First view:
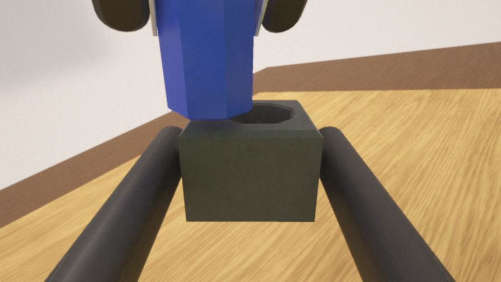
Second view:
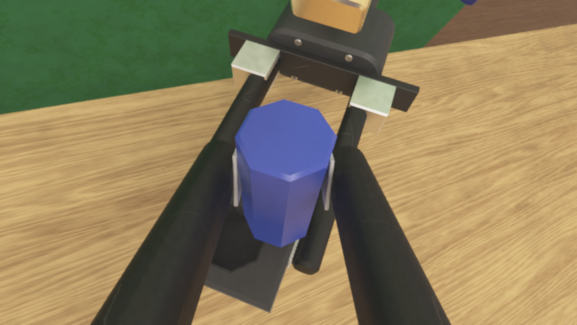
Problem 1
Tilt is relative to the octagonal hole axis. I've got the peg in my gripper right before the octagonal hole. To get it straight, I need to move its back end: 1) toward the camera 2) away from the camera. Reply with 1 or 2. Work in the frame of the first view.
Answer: 2

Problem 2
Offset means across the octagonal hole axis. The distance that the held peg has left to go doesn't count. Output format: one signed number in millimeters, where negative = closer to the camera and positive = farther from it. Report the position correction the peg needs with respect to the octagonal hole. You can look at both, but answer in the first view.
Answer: 14

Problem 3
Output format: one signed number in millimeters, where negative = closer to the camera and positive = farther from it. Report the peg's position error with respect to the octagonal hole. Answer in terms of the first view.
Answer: -14

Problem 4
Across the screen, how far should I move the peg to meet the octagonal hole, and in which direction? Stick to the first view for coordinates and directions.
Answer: 18 mm to the right

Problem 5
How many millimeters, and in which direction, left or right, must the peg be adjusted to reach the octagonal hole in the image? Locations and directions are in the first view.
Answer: 18 mm, right

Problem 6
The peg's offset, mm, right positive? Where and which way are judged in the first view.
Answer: -18 mm
